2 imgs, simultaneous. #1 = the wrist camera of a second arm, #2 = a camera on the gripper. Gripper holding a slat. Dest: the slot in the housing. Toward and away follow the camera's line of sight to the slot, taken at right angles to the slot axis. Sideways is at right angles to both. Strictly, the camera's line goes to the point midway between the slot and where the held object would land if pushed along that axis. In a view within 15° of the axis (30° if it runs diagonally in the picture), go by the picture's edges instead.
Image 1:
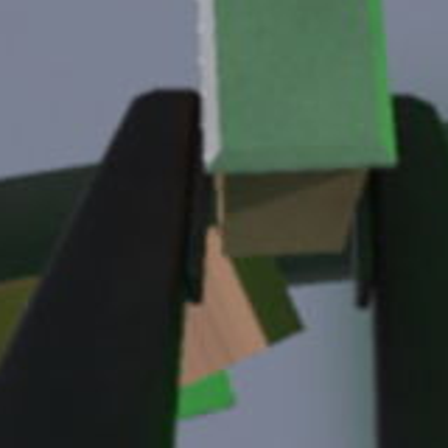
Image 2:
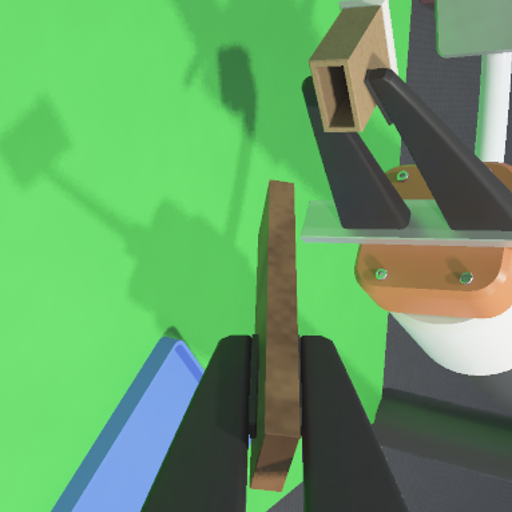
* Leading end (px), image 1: [260, 277]
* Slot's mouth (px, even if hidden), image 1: [274, 145]
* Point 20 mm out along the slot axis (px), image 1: [267, 201]
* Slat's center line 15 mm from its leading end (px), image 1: [216, 302]
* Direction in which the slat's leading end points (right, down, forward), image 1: [0.40, -0.35, -0.85]
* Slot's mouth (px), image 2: [335, 97]
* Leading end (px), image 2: [275, 209]
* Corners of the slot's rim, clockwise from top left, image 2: [315, 67], [343, 65], [355, 127], [328, 127]
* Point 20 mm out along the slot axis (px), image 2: [311, 138]
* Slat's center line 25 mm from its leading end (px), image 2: [275, 275]
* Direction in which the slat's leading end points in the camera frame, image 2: [0.03, -0.70, 0.72]
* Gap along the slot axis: 48.0 mm
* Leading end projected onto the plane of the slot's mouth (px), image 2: [336, 104]
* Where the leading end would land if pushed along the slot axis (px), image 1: [275, 164]

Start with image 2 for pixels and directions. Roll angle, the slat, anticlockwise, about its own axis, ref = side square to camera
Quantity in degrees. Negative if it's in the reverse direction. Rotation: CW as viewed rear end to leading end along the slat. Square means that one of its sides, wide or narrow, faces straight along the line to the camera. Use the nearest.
-9.8

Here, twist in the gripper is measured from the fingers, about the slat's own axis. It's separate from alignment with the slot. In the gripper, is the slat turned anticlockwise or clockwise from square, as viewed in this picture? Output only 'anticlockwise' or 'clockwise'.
clockwise

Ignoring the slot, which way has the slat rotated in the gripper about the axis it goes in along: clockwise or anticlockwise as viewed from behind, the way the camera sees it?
clockwise

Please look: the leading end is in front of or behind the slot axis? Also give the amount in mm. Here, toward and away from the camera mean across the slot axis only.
1.6 mm behind

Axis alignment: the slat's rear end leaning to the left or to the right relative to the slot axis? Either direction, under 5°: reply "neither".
Right

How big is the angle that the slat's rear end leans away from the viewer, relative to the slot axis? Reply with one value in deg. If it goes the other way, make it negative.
-14.2

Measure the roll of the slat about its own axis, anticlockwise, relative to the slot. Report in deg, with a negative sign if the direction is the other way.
-23.7

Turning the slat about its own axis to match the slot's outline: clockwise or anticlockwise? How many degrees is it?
23.7° anticlockwise

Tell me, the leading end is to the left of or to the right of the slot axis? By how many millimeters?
1.3 mm right

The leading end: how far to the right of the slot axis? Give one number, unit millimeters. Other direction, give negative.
1.3

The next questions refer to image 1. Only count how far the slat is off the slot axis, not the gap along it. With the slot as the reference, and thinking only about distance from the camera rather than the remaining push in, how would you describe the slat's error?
Closer to the camera than the target

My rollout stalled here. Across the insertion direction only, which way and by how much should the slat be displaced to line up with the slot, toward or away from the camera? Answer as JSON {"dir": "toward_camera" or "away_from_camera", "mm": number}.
{"dir": "away_from_camera", "mm": 2.0}
